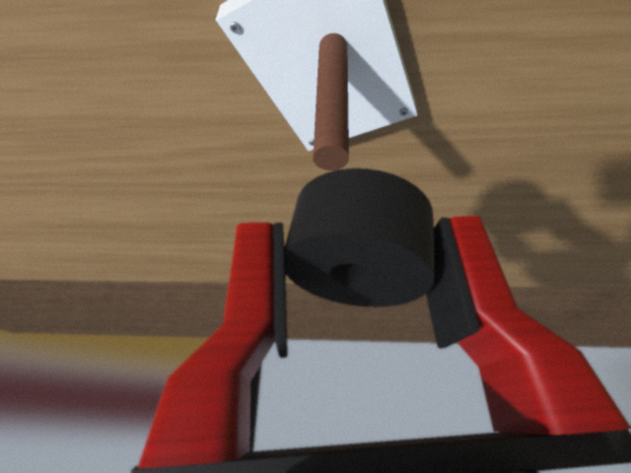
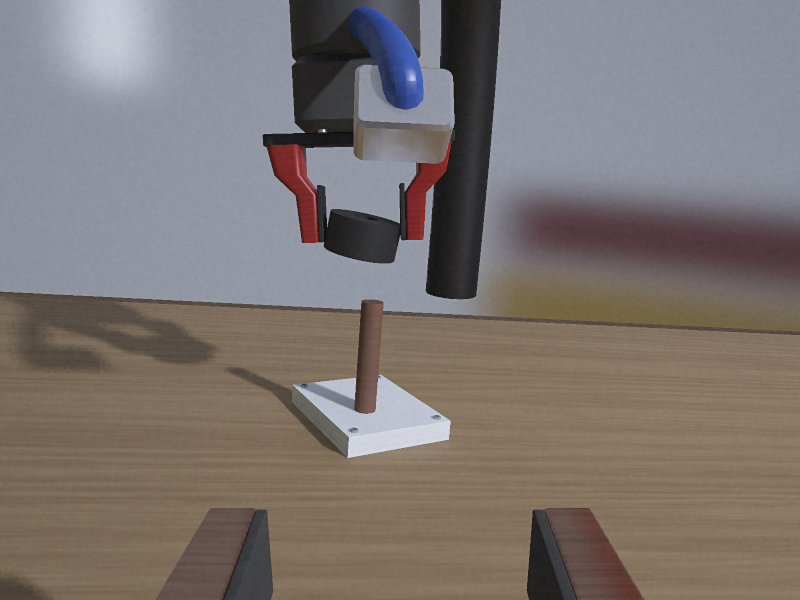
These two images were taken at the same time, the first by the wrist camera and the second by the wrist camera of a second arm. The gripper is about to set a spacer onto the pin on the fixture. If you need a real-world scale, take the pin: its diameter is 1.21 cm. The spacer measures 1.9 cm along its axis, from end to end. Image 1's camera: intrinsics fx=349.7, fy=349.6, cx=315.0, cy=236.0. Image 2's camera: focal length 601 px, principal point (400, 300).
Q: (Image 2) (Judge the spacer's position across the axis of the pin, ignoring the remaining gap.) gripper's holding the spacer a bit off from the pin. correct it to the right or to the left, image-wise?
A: to the right
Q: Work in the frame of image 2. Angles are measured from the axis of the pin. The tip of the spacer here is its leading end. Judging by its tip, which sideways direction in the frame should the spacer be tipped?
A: Right
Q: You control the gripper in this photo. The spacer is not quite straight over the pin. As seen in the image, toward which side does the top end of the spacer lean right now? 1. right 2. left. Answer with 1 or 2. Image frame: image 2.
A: 1
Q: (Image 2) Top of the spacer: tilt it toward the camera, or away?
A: Away
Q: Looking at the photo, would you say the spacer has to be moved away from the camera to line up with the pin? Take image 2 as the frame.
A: Yes
